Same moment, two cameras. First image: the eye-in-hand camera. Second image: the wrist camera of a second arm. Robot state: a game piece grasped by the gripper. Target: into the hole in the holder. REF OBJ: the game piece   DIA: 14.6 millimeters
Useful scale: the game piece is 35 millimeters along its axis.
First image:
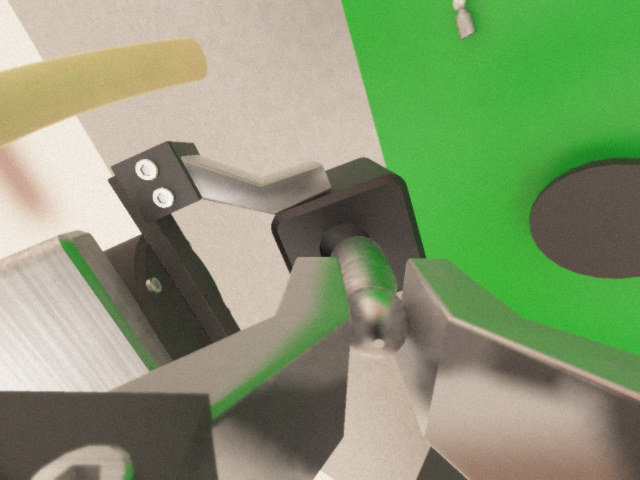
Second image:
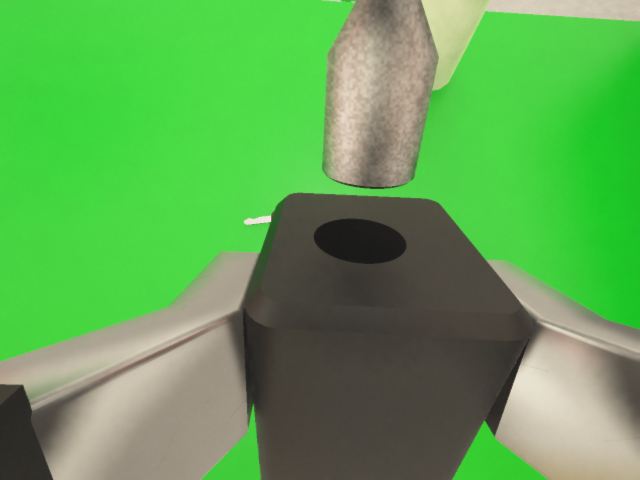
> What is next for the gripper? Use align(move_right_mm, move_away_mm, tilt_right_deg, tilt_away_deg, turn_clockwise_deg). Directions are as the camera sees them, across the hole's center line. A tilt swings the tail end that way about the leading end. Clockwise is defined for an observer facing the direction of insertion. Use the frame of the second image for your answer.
align(0.1, -2.2, 0, 1, 0)
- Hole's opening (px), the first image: (345, 248)
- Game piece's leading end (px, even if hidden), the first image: (356, 260)
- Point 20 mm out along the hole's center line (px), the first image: (352, 277)
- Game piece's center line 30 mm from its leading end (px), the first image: (374, 325)
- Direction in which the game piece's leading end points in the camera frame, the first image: [0.03, -0.35, 0.94]
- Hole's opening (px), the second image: (359, 238)
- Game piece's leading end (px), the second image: (367, 173)
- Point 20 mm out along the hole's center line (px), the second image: (375, 113)
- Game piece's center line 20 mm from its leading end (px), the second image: (385, 21)
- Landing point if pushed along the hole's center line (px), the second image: (359, 232)
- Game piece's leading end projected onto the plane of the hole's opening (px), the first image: (352, 246)

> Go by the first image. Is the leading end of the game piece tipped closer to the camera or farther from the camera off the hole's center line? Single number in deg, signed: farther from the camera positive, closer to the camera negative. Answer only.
0
